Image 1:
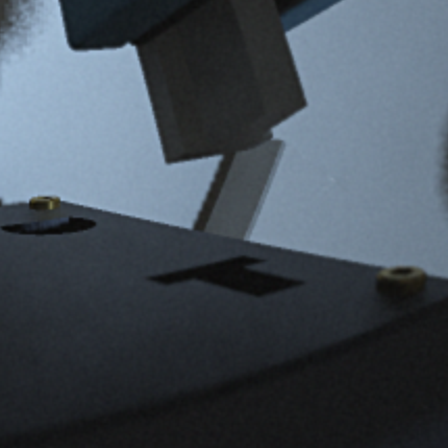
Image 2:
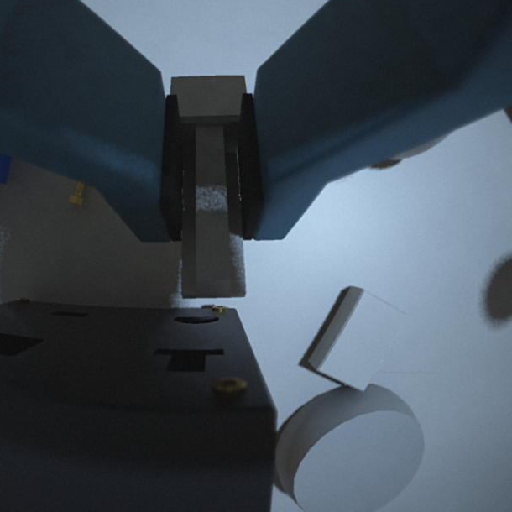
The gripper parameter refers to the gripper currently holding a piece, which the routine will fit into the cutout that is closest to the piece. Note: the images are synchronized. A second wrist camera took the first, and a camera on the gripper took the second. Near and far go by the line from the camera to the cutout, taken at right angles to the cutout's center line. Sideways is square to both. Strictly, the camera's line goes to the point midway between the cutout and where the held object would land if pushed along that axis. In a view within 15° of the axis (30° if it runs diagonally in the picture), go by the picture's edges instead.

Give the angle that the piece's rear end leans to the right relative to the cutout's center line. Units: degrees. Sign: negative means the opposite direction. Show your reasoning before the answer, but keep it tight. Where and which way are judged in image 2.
Tip at (213, 290)
30 mm back along its center line: (210, 154)
If it were straight, that would be at (211, 127)
The difference has a component of 0.6 px to the right
At about 4.91 px/mm, that's 0.6 / 4.91 = 0.1 mm
Its rear end leans asin(0.1 / 30) = 0° that way
=> 0

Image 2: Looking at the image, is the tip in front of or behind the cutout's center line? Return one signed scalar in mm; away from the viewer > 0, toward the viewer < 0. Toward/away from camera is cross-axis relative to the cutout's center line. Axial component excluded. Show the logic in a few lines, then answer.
Image 2: tip at (213, 290), cutout at (187, 359)
Image 1: tip at (248, 134), cutout at (237, 277)
Let g be the gap along the axis, d the offset away from image 2's camera, and s the offset to the right in image 2
s ≈ 4.7 mm
In image 2 it looks 12.3 mm out along the axis: 0.95 g + 0.31 d - 0.01 s = 12.3
In image 1 it looks 0.6 mm across the axis (right is positive): -0.7 d + 0.72 s = 0.6
Solving: g = 11.7 mm, d = 4.0 mm
=> 4.0

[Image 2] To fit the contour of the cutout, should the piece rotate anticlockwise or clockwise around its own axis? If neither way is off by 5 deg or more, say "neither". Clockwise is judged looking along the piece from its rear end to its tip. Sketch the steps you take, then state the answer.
Across its tip, its midline runs from (179, 290) to (247, 288)
Matched to the cutout, that would run from (179, 290) to (247, 288)
So it's rolled about 0°
=> neither

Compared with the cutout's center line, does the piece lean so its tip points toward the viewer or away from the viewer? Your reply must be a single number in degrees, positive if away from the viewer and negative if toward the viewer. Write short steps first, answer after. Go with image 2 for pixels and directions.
If it were straight, the piece would be seen about 83° from end-on
It's seen about 105° from end-on
Its rear end leans 105 - 83 = 22° away from the viewer, so its tip points toward the viewer
=> -22
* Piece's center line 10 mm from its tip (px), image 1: (219, 35)
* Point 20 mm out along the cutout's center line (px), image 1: (238, 43)
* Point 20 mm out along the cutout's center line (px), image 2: (185, 244)
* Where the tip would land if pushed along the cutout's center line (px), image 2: (214, 352)
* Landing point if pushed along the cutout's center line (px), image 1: (244, 261)

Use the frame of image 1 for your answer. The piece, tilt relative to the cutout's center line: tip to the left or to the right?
Right

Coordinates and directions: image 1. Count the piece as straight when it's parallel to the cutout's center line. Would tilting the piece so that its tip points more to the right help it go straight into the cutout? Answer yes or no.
no

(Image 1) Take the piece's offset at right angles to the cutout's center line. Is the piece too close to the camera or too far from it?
Too far

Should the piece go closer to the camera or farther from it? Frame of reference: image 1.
Closer
